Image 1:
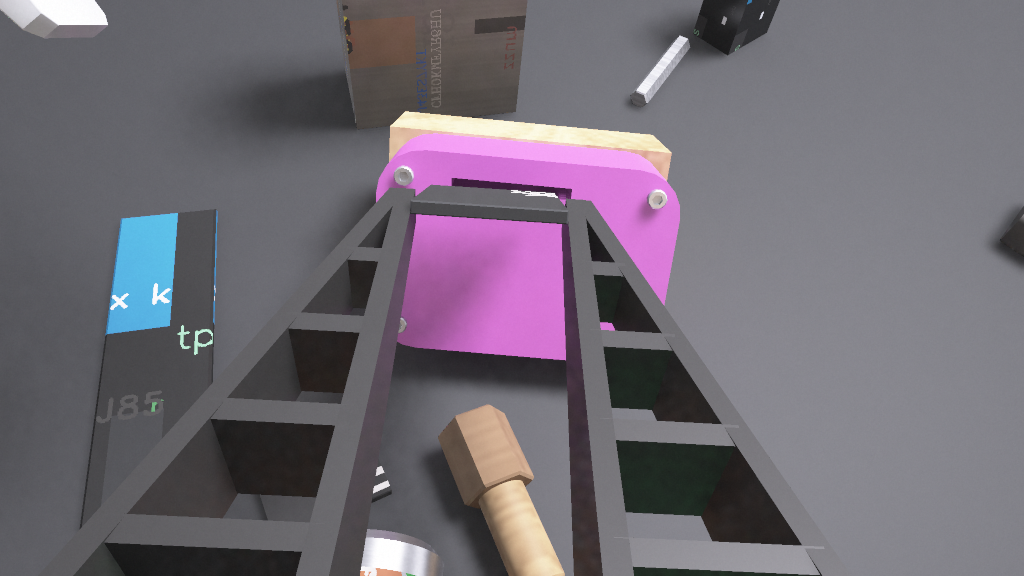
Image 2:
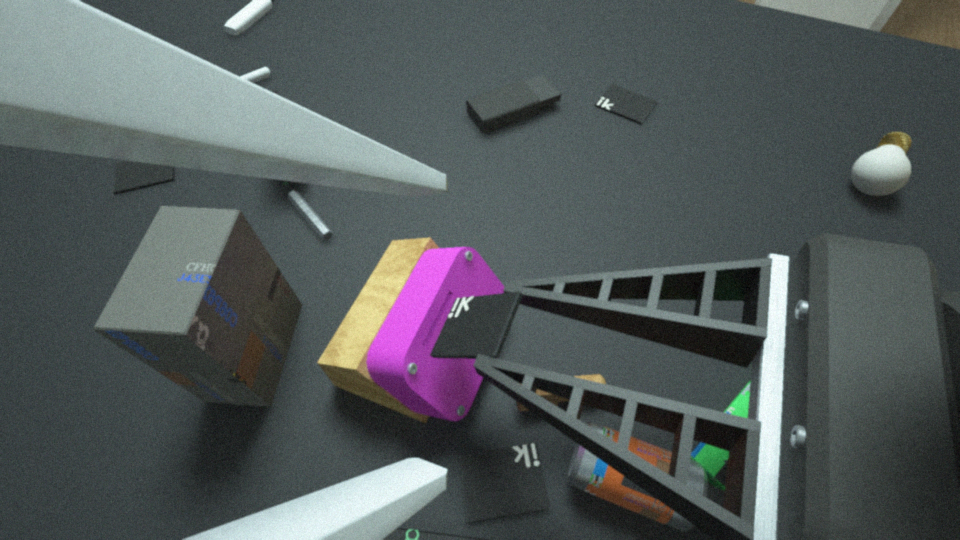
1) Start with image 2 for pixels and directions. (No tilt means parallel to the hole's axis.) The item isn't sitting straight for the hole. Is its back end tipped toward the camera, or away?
Toward

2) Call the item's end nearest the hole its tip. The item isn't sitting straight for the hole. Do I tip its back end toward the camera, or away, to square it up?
Away

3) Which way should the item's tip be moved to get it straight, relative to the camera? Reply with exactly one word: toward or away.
toward

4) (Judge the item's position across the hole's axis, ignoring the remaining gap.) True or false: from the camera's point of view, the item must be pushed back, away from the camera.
True

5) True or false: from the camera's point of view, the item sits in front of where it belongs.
True

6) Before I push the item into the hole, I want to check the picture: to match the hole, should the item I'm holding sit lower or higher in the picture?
higher

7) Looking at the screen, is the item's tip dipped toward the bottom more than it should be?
Yes

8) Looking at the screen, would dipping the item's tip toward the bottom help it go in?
No

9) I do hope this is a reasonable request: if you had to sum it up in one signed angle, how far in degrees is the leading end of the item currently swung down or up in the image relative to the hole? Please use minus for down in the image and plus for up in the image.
-5°
